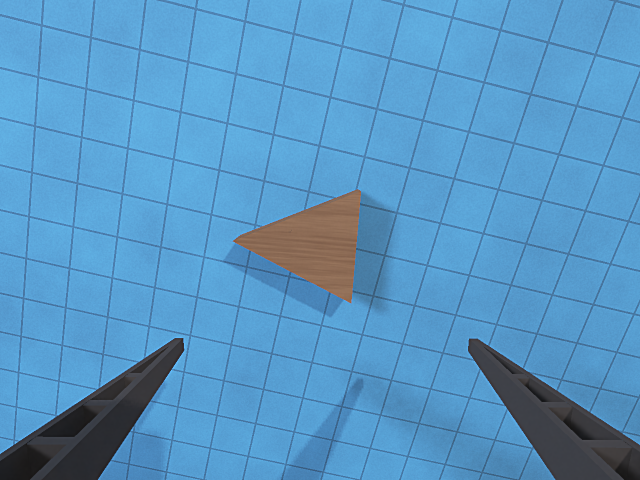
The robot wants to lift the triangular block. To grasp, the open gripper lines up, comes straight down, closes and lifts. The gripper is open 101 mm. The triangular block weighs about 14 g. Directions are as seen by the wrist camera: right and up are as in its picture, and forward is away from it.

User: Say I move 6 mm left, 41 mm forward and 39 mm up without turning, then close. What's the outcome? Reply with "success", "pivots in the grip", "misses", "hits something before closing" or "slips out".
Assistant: success
